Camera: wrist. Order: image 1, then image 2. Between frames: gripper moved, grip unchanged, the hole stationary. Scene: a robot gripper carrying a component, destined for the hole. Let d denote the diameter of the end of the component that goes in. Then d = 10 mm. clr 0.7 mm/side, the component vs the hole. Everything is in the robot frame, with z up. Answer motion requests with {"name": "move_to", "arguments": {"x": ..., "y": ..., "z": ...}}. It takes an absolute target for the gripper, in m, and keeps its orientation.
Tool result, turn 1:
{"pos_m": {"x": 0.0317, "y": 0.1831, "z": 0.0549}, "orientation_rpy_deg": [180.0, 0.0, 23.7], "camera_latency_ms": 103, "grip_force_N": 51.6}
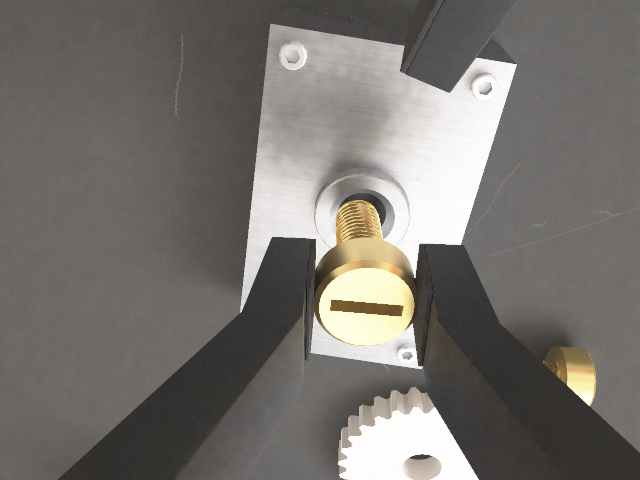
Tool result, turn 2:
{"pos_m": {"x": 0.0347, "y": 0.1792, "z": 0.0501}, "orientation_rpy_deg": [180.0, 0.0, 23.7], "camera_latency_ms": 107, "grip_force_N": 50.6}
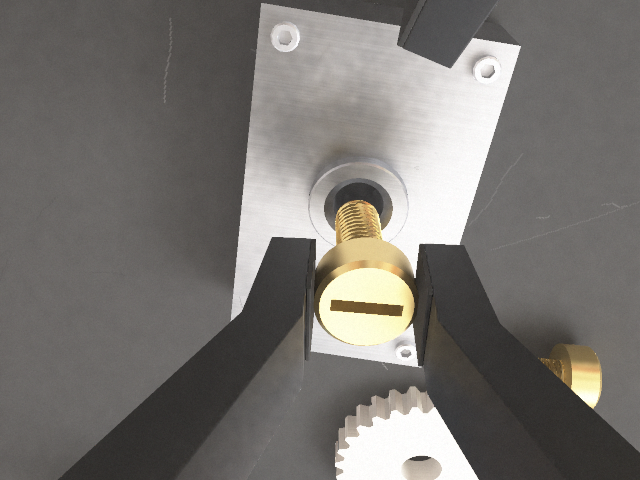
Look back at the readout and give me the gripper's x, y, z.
{"x": 0.0347, "y": 0.1792, "z": 0.0501}
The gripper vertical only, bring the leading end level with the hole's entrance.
{"name": "move_to", "arguments": {"x": 0.0347, "y": 0.1792, "z": 0.0497}}
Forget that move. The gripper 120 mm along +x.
{"name": "move_to", "arguments": {"x": 0.1547, "y": 0.1792, "z": 0.0501}}
